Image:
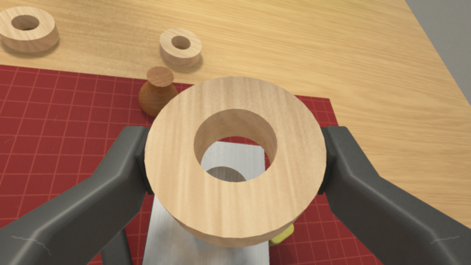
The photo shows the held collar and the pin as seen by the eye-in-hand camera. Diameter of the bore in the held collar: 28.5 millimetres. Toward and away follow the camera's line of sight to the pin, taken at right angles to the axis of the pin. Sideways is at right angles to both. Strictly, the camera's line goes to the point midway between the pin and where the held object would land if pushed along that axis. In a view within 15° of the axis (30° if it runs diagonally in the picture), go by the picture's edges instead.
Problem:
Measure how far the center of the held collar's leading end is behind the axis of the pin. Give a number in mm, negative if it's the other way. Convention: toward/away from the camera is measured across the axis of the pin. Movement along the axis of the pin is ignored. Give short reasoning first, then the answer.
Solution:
Leading end at [235, 166], pin at [223, 192]
Gap along the axis ≈ 18.7 mm
Pushed straight on, it lands at [227, 181]
Its miss has a component of 11.7 px away from the viewer
Scale that way ≈ 2.07 px/mm
Offset = 11.7 / 2.07 = 5.7 mm
So: 5.7
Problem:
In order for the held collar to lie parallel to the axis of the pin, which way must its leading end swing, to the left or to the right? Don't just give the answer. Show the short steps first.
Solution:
Leading end at [235, 166]
10 mm back along its center line: [235, 155]
If it were straight, that would be at [240, 155]
The difference has a component of 5.0 px to the left
At about 2.68 px/mm, that's 5.0 / 2.68 = 1.9 mm
Its back end leans asin(1.9 / 10) = 11° that way, so its leading end points to the right
So: left
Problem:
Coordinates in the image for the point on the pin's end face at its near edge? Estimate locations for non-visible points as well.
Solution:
[209, 218]
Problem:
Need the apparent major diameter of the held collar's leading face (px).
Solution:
151
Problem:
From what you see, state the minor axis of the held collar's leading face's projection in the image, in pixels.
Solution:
140
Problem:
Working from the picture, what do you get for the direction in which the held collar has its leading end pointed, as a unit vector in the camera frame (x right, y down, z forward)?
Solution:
[0.00, 0.52, 0.85]
